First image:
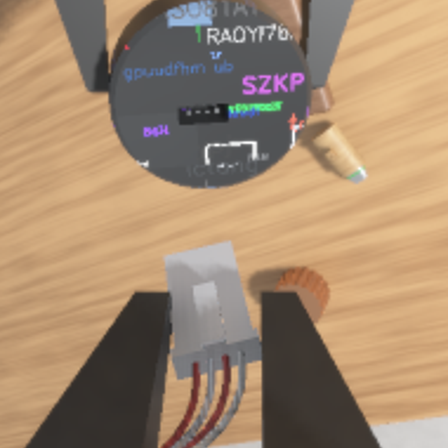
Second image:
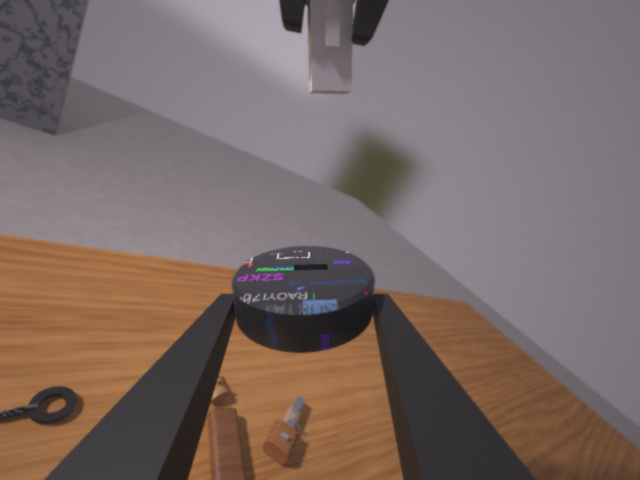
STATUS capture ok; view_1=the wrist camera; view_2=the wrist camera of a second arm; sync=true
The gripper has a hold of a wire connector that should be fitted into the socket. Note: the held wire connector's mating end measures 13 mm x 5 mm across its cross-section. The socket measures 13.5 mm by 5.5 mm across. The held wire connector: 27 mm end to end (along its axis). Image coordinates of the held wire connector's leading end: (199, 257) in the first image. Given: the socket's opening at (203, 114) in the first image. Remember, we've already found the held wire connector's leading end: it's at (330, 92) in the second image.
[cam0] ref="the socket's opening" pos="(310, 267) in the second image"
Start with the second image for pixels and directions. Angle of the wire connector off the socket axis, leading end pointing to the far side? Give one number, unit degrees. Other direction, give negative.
-2

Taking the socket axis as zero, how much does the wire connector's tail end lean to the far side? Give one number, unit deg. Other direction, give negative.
2

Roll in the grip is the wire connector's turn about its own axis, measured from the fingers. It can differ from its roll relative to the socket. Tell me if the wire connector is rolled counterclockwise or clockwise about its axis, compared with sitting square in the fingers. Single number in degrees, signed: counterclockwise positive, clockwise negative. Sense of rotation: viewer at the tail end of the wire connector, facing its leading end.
9

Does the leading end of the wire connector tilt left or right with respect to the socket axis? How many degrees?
1° right

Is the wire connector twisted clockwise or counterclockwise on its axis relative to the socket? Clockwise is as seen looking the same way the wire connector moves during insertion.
counterclockwise

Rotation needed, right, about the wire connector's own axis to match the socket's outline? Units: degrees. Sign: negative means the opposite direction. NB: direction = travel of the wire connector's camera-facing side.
-9
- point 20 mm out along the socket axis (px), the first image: (212, 149)
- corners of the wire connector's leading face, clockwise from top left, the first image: (163, 254), (230, 239), (234, 259), (169, 274)
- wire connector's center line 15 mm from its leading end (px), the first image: (209, 310)
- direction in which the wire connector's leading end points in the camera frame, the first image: [-0.18, -0.54, 0.82]
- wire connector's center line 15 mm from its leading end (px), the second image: (330, 39)
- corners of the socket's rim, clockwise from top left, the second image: (293, 264), (327, 263), (328, 269), (293, 270)
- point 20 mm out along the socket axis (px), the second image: (309, 218)
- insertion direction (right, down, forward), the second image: [0.01, 0.94, 0.35]
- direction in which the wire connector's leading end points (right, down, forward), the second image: [0.02, 0.95, 0.32]
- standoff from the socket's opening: 63 mm
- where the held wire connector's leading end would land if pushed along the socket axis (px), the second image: (329, 266)
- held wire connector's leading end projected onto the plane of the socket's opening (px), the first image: (175, 118)
